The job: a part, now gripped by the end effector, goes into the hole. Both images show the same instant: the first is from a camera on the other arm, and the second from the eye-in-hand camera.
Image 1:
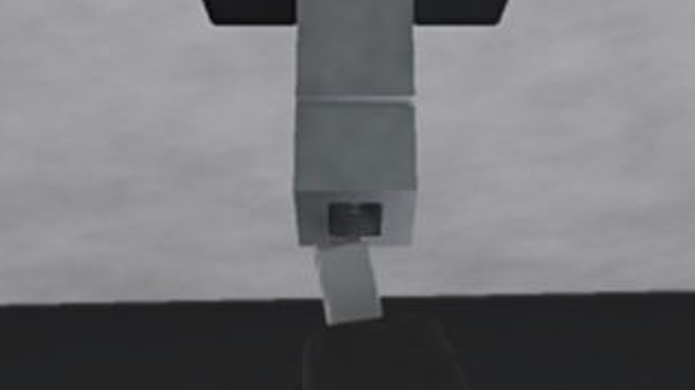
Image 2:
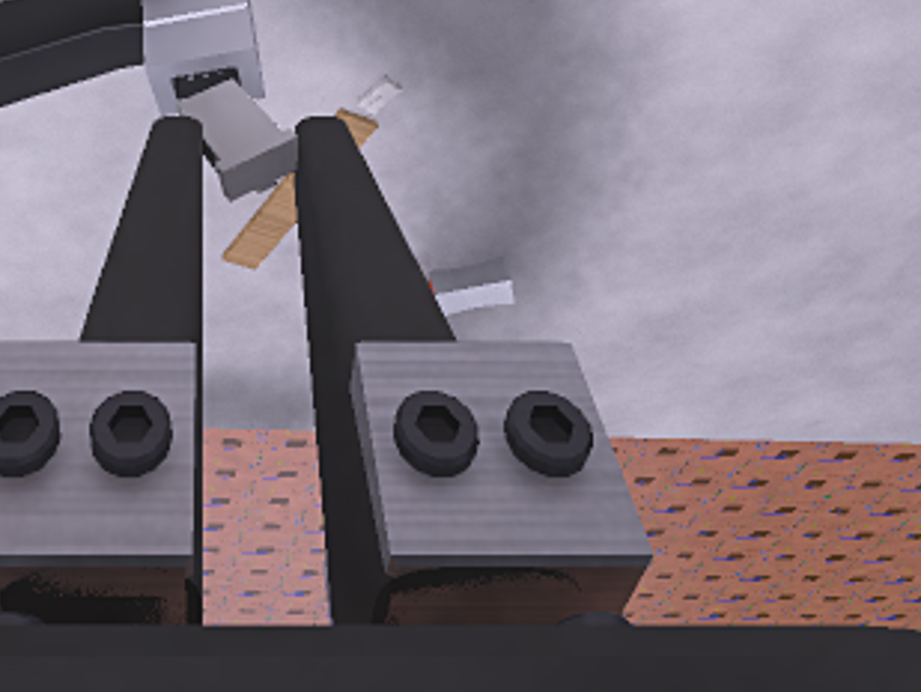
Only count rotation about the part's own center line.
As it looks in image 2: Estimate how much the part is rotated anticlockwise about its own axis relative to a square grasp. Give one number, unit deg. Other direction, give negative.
13.1

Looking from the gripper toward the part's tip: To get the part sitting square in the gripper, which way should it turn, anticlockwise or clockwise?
Clockwise

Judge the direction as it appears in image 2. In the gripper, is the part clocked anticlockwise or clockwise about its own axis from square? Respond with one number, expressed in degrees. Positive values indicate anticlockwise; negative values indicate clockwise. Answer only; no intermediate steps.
13.1
